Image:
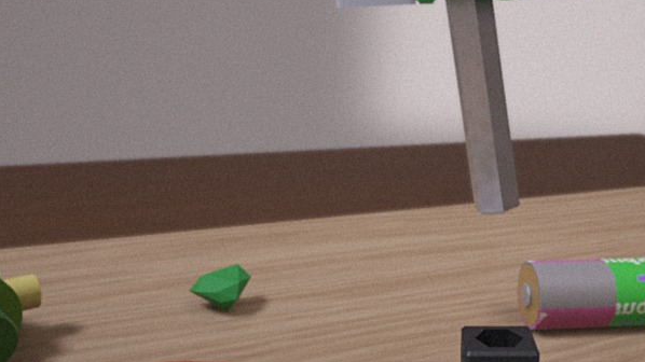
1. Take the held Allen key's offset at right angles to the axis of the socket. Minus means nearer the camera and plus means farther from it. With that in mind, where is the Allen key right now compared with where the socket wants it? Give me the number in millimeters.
+3.0 mm
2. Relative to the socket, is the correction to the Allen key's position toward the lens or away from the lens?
Toward the lens
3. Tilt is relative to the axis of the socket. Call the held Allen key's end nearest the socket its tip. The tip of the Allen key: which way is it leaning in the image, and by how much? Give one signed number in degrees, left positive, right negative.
-9°
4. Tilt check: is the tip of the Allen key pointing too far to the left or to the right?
right
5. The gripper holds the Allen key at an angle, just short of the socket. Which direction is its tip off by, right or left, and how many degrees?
Right, 9 degrees
